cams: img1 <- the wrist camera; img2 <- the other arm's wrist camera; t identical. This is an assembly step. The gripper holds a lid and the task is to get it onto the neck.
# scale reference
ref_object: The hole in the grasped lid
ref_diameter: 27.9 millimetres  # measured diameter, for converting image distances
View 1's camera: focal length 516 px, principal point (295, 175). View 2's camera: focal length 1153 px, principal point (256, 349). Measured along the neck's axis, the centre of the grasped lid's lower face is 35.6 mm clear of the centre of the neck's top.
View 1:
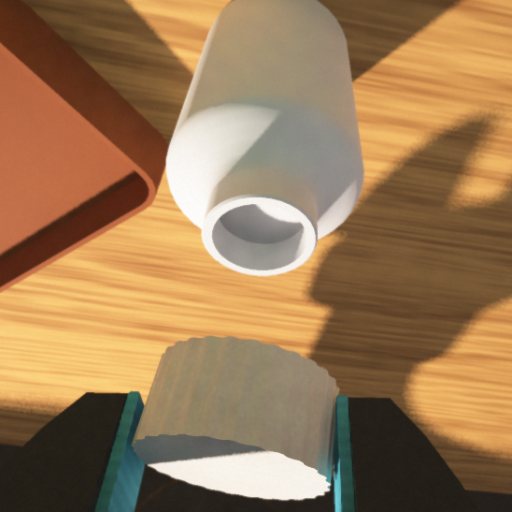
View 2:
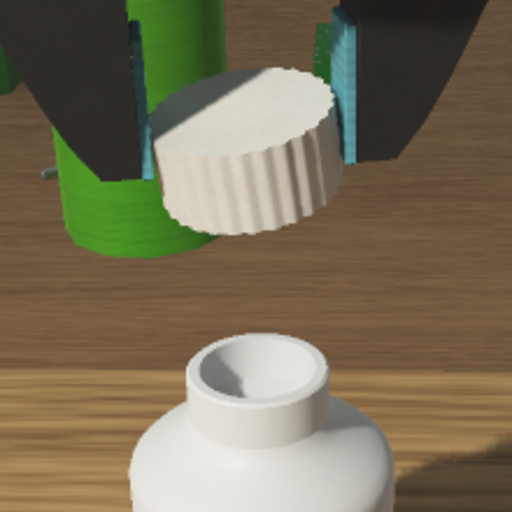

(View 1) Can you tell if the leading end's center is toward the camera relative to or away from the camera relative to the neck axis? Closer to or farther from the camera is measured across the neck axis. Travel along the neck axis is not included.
toward

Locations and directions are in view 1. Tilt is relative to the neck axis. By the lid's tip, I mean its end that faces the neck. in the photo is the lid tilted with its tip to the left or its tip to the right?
right

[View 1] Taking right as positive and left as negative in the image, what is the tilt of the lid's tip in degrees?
7°

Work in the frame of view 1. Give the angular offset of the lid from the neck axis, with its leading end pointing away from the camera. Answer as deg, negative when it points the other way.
-8

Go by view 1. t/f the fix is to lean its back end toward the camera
true

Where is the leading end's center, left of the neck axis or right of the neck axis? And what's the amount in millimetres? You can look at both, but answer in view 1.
right, 0.6 mm
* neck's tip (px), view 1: (259, 239)
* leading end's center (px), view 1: (249, 379)
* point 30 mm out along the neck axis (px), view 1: (248, 356)
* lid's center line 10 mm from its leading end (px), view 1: (236, 439)
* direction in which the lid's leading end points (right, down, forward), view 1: [0.15, -0.72, 0.68]
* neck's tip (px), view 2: (257, 367)
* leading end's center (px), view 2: (253, 185)
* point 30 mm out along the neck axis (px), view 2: (251, 219)
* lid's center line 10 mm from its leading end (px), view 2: (243, 133)
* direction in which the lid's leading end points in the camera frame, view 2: [0.15, 0.78, 0.61]
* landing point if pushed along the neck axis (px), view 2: (260, 361)
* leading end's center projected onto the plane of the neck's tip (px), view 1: (262, 233)
